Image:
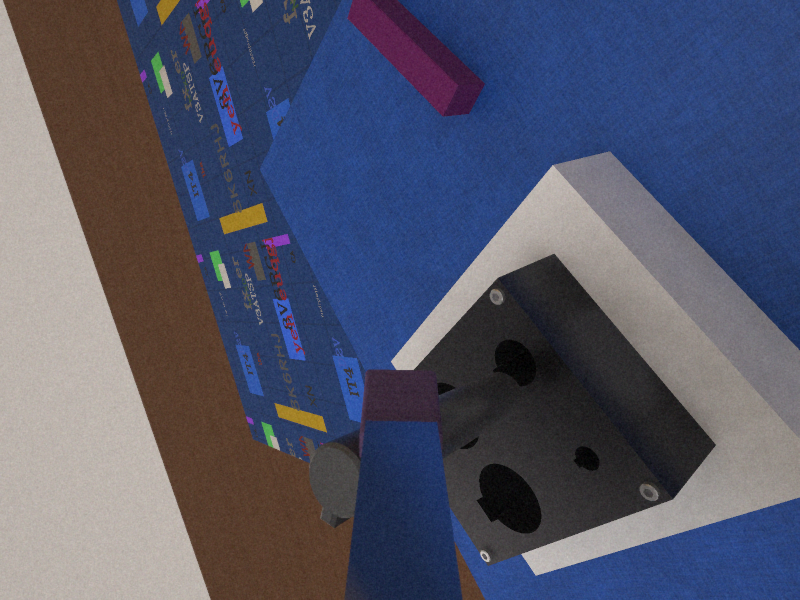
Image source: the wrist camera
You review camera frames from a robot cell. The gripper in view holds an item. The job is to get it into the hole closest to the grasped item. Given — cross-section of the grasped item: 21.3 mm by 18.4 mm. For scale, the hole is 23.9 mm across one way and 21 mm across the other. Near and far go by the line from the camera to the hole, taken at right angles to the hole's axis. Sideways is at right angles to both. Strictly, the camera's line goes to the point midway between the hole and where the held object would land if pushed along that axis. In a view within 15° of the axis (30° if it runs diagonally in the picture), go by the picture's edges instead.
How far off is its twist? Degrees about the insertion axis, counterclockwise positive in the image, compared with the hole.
+34
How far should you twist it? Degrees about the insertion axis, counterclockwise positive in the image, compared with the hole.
-34
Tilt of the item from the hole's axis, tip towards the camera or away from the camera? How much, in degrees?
Away, 22°
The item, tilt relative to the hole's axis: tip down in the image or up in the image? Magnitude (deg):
Down, 3°
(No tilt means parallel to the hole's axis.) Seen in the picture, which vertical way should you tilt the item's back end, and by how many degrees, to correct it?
Down, 3°
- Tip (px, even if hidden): [500, 394]
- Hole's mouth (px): [514, 363]
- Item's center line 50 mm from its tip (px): [443, 424]
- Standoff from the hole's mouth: 13.1 mm
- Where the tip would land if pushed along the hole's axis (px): [519, 381]
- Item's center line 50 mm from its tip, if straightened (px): [413, 451]
